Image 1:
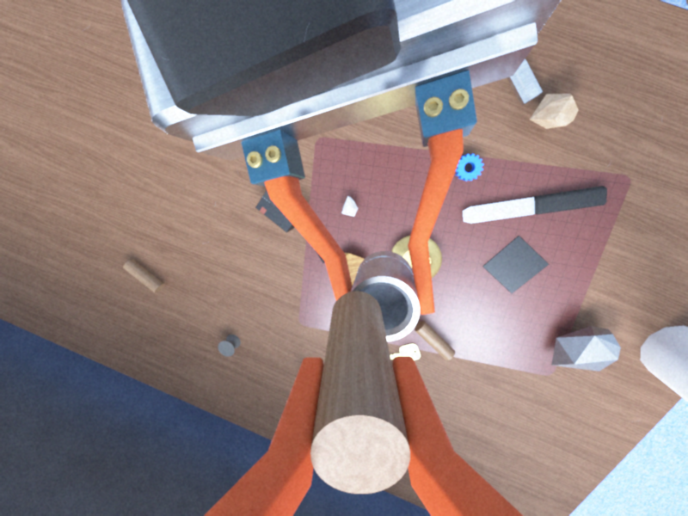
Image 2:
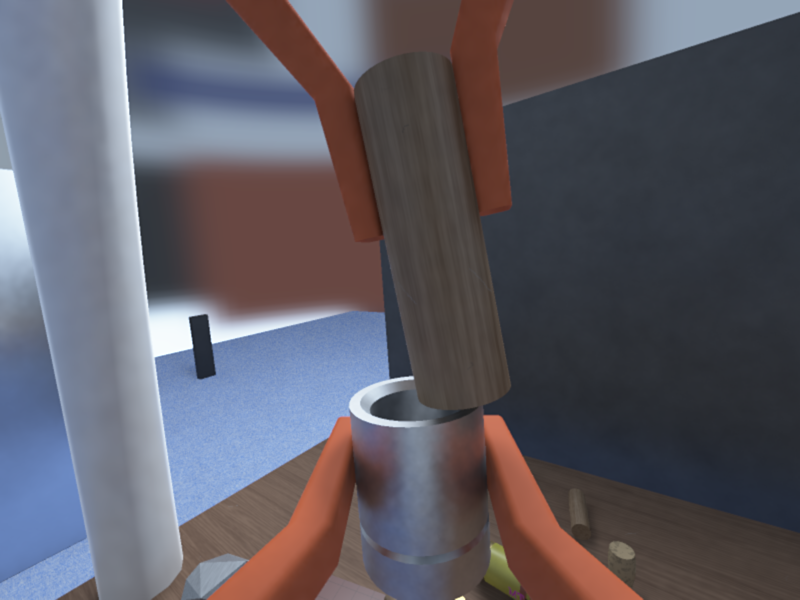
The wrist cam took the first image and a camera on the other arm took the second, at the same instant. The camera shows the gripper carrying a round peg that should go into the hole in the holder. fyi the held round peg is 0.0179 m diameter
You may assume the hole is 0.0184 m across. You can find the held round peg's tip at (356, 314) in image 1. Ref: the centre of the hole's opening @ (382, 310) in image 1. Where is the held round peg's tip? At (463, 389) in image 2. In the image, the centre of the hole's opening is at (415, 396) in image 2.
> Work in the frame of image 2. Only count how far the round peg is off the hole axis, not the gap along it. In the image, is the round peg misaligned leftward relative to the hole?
No
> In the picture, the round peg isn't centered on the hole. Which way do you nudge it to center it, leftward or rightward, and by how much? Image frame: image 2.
Leftward, 9.4 mm
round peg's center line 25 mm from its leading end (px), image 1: (357, 353)
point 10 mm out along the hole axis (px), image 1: (381, 324)
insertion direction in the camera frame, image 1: [0.15, -0.30, 0.94]
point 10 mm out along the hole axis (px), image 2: (411, 347)
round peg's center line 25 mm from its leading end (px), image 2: (438, 262)
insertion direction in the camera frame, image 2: [0.07, 0.99, 0.09]
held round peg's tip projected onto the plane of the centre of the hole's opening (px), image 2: (463, 395)
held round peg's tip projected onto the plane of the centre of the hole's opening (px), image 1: (357, 312)
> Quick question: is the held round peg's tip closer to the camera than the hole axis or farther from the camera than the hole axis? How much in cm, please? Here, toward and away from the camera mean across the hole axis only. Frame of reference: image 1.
0.27 cm farther
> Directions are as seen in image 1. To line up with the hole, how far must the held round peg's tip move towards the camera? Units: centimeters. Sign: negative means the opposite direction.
0.27
